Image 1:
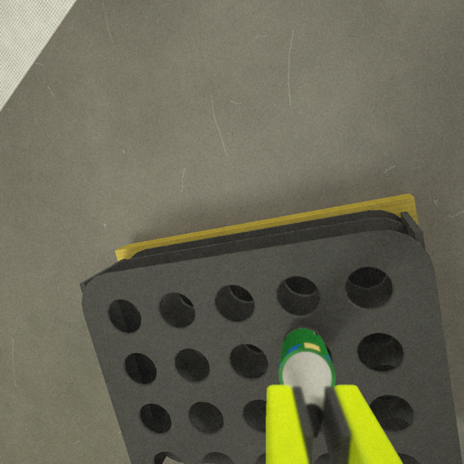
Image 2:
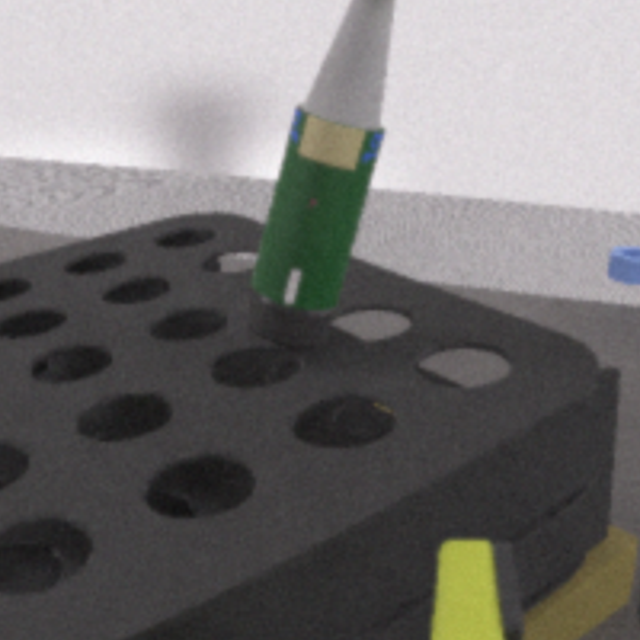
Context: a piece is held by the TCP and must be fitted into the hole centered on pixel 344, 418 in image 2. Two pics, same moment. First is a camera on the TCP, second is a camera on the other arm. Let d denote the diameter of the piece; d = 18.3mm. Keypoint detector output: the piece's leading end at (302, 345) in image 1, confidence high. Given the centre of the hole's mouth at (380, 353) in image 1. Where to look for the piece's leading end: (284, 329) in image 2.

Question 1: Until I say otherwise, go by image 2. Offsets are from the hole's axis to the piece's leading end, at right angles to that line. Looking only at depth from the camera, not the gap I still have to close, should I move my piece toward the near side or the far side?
Toward the near side.
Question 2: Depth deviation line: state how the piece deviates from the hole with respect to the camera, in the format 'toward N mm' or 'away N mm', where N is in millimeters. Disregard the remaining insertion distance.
away 31.2 mm
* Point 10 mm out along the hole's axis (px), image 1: (382, 366)
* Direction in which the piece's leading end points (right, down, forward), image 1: [0.15, 0.07, 0.99]
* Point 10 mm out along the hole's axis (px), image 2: (339, 369)
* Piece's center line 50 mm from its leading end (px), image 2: (346, 98)
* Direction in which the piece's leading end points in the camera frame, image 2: [-0.28, 0.93, 0.24]
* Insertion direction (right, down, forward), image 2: [0.05, 0.95, 0.31]
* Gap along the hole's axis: 4.5 mm
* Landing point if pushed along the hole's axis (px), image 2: (287, 349)
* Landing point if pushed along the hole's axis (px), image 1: (303, 340)
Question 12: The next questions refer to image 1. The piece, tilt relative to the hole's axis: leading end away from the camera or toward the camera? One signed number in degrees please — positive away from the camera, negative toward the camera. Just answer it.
18
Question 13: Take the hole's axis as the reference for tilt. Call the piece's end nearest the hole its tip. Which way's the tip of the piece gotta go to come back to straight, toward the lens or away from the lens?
Toward
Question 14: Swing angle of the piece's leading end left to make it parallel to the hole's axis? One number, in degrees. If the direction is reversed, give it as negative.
-7
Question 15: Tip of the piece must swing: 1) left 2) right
2
